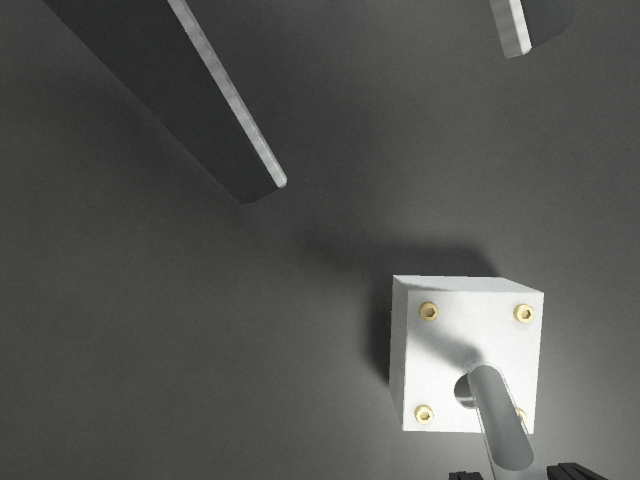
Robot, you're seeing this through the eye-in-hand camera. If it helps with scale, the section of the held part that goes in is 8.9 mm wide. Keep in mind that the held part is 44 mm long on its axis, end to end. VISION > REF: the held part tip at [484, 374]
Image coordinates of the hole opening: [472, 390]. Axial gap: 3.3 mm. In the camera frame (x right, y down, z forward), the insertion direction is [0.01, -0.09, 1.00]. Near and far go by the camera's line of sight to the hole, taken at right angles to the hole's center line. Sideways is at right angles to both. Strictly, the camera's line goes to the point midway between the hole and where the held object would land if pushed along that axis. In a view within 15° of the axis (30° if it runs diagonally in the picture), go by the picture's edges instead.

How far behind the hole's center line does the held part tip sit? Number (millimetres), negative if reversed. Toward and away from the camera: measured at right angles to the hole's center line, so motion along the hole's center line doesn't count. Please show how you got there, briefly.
Tip at [484, 374], hole at [472, 390]
Gap along the axis ≈ 3.3 mm
Pushed straight in, it lands at [478, 368]
Its miss has a component of 13.4 px toward the viewer
Scale that way ≈ 3.52 px/mm
Offset = 13.4 / 3.52 = 3.8 mm
So: -3.8
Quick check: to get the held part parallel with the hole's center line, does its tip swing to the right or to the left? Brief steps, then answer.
Tip at [484, 374]
20 mm back along its center line: [505, 436]
If it were straight, that would be at [529, 420]
The difference has a component of 27.7 px to the left
At about 4.87 px/mm, that's 27.7 / 4.87 = 5.7 mm
Its rear end leans asin(5.7 / 20) = 17° that way, so its tip points to the right
So: left
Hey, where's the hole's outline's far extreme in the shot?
[484, 403]
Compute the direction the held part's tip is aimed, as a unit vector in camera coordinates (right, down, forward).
[0.22, -0.28, 0.93]
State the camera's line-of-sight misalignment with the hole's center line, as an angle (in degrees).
35°
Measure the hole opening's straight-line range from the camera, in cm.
10.8 cm
